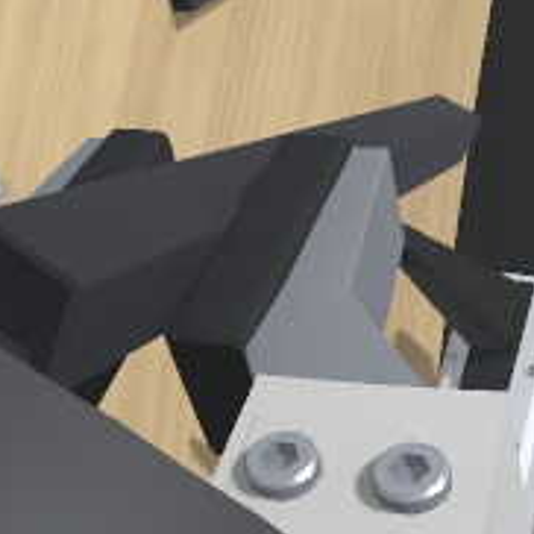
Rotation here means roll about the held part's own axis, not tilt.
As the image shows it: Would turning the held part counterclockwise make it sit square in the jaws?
Yes
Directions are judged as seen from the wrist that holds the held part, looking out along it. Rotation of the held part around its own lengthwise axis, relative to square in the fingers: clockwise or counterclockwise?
Clockwise
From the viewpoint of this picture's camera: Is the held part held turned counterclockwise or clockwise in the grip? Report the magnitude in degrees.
Clockwise, 27 deg
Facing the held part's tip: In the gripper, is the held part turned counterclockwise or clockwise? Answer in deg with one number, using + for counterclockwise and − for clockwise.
27
